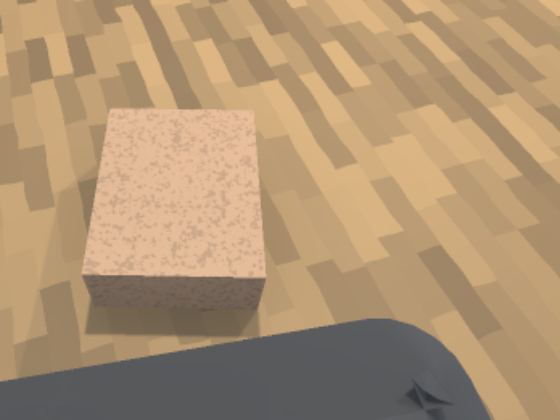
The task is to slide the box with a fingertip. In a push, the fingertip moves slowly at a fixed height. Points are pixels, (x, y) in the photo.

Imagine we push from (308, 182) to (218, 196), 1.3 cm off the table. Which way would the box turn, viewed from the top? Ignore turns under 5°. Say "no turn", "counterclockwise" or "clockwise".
no turn

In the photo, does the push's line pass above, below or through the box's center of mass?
Through it

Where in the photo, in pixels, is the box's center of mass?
(178, 202)
